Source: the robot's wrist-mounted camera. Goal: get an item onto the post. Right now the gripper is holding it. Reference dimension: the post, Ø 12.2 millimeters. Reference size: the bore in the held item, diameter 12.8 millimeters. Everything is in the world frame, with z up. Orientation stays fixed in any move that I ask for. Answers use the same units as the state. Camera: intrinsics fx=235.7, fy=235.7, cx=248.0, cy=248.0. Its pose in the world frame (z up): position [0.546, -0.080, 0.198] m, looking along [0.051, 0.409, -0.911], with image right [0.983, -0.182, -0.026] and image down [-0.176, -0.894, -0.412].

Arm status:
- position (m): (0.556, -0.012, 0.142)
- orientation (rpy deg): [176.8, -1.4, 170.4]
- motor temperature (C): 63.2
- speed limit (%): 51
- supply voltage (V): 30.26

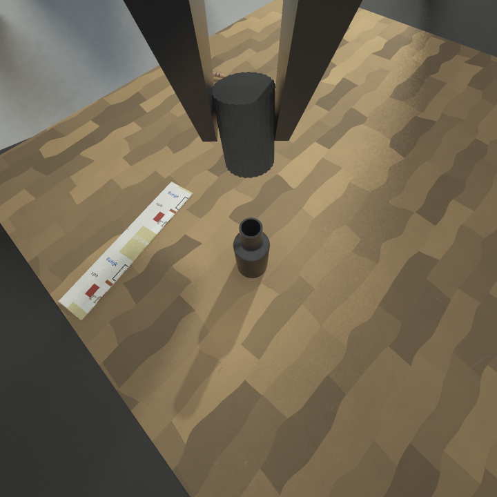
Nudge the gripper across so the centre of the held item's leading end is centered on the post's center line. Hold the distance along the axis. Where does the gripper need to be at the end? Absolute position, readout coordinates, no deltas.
(0.554, -0.019, 0.142)
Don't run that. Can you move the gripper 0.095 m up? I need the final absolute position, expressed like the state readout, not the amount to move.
(0.556, -0.012, 0.237)
